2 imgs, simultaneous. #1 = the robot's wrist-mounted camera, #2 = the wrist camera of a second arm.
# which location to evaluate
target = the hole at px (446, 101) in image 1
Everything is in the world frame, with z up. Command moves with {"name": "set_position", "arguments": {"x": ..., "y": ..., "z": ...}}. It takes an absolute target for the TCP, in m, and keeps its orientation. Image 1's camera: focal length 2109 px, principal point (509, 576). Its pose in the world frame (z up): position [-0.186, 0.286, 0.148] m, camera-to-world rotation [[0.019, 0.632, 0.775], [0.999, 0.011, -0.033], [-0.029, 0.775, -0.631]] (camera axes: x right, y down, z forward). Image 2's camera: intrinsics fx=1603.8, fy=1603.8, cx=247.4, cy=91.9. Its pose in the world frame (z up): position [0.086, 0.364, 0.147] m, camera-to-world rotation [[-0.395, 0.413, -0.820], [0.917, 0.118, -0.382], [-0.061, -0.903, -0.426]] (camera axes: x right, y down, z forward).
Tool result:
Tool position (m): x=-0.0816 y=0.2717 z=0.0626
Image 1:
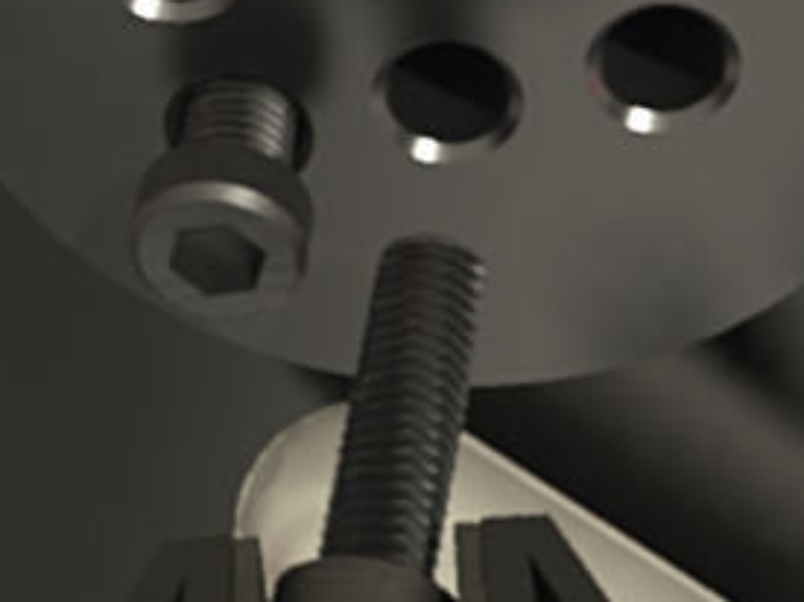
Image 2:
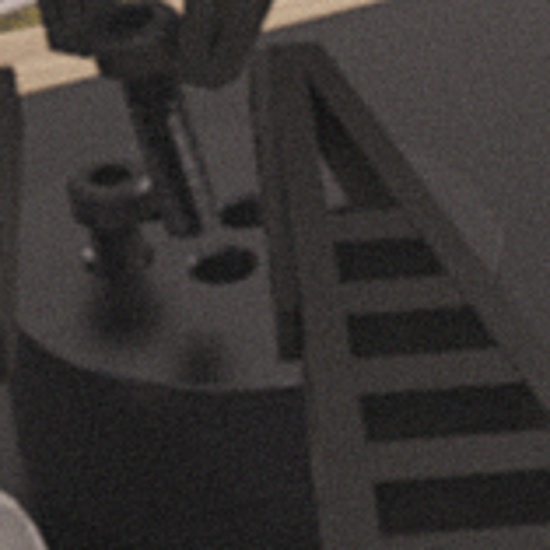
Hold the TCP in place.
{"name": "set_position", "arguments": {"x": -0.0816, "y": 0.2717, "z": 0.0626}}
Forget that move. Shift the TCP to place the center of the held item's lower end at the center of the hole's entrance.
{"name": "set_position", "arguments": {"x": -0.0881, "y": 0.2724, "z": 0.0524}}
